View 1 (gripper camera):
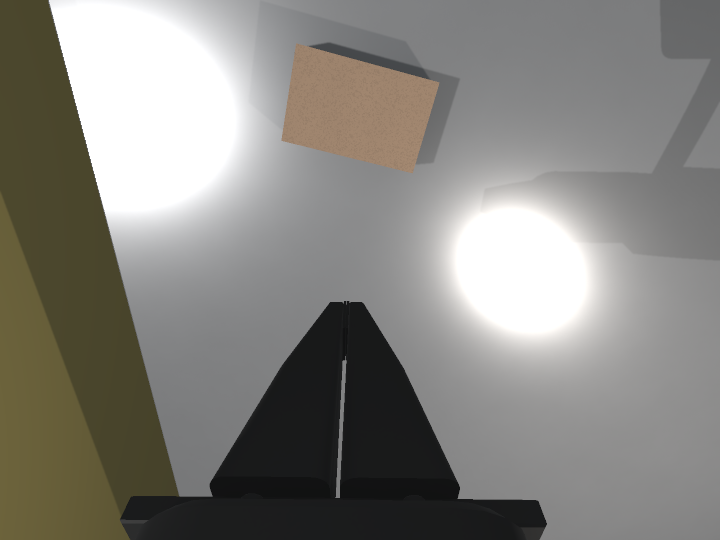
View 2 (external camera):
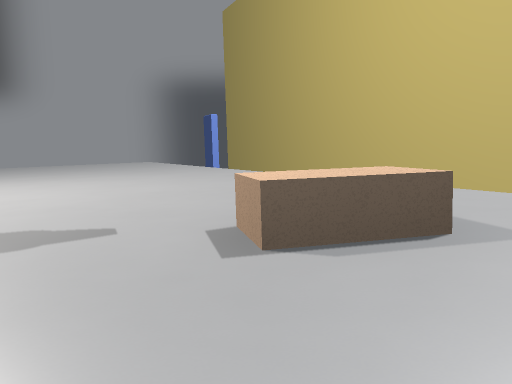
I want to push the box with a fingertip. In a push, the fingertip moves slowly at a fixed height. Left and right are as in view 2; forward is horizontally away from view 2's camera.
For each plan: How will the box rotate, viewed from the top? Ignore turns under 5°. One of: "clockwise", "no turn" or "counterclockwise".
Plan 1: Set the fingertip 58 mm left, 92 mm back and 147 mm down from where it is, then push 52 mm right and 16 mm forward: no turn
